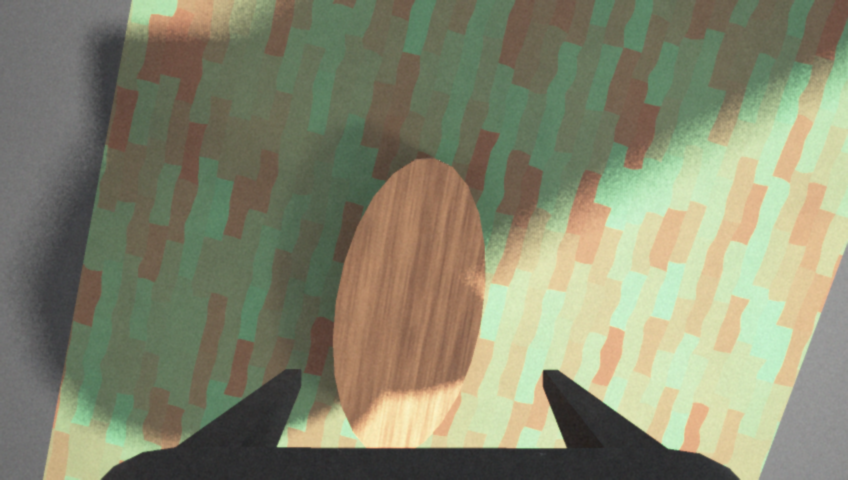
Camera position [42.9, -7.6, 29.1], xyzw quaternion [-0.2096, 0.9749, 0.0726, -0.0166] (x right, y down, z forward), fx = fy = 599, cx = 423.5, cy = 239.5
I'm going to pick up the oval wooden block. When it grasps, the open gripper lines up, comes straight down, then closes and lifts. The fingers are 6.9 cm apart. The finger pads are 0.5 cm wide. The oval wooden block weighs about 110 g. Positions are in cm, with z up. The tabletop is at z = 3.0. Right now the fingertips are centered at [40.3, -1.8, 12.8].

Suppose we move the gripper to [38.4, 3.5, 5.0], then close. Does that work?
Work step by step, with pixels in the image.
Open fingertips: [331, 432] and [492, 433]
Their height above the table: 2.0 cm
Way in: clear.
The fingers overlap it by 1.4 cm from their tips.
They meet a corner or a slope.
That's too steep for friction to hold.
Answer: No.

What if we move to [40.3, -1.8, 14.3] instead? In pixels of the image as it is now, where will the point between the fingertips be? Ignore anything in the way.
[421, 399]

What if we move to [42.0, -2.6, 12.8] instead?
[378, 327]

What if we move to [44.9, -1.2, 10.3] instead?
[285, 308]

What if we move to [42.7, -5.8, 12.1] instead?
[403, 210]
